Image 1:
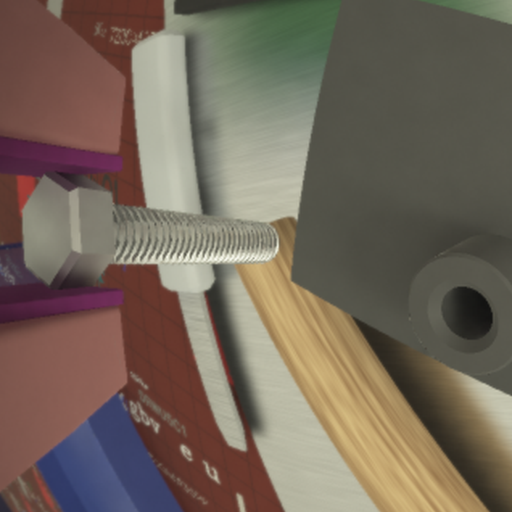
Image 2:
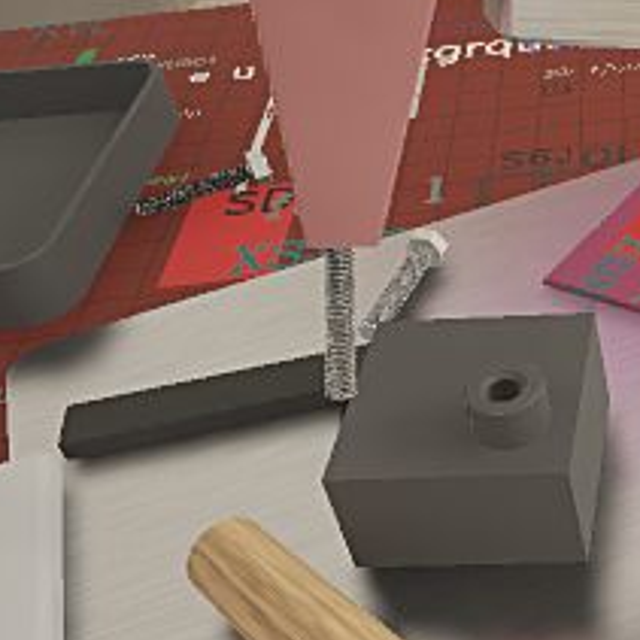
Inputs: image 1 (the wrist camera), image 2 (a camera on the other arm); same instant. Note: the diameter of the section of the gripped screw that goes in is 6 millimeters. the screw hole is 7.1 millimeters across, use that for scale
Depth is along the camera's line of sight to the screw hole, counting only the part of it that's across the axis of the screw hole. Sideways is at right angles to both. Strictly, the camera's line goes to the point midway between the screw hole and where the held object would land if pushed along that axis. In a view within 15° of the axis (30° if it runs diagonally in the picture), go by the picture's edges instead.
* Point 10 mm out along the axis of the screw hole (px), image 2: (493, 347)
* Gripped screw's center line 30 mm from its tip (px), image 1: (114, 234)

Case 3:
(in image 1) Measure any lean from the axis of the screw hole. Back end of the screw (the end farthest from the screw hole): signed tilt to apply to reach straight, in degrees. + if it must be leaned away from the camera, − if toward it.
21°

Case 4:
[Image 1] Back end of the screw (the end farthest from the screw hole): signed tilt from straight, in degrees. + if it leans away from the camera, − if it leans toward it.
-21°
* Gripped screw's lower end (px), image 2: (340, 393)
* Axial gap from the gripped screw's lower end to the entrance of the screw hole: 2 mm
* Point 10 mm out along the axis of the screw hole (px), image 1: (421, 350)
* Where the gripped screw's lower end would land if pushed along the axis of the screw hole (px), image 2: (343, 401)

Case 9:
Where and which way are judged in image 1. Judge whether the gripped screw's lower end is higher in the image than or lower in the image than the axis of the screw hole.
Higher

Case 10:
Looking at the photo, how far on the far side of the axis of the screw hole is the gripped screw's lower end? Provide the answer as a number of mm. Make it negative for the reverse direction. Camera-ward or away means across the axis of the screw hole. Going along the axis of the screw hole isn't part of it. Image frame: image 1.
25

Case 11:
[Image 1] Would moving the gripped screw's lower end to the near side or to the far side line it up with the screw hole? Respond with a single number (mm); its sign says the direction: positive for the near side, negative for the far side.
25
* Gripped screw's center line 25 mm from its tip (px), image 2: (339, 274)
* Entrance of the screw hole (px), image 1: (462, 317)

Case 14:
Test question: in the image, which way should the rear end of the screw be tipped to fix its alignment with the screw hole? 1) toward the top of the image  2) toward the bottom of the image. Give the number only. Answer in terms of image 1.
2

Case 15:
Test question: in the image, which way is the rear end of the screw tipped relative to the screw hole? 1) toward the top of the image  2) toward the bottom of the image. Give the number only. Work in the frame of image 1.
1
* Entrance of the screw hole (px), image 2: (503, 386)
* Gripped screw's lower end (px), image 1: (263, 242)
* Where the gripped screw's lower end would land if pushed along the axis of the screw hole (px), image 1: (273, 239)
